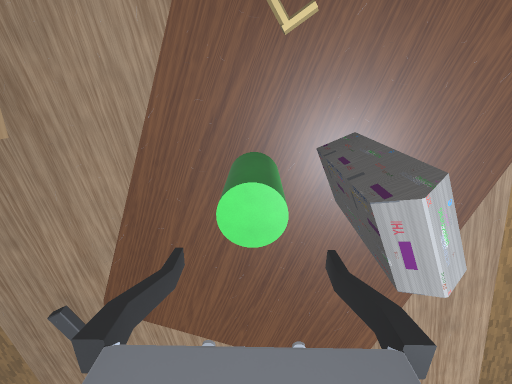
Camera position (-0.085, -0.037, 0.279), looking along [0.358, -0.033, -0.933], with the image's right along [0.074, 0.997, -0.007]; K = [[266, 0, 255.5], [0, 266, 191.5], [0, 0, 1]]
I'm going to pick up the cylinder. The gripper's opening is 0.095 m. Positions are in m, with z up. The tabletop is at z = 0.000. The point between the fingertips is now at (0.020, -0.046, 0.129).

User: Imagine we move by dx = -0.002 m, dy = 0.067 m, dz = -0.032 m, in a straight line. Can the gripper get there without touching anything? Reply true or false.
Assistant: false

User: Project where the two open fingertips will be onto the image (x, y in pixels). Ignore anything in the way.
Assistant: (279, 225) and (403, 227)

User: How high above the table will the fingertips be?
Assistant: 0.097 m

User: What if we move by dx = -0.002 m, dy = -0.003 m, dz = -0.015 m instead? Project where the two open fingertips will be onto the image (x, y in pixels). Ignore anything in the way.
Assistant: (184, 242) and (317, 245)

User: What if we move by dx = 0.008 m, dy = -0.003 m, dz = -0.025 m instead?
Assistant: (190, 246) and (314, 248)

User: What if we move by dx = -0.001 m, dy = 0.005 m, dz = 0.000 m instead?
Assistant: (191, 255) and (333, 257)

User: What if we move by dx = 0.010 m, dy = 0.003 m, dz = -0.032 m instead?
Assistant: (199, 243) and (319, 245)

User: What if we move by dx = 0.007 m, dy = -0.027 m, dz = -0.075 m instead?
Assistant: (177, 217) and (278, 219)

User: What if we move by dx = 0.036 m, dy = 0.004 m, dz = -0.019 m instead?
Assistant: (203, 280) and (324, 282)

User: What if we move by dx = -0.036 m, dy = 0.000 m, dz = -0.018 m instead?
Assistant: (181, 196) and (321, 199)

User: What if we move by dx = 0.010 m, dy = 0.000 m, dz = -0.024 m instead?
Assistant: (194, 248) and (318, 250)
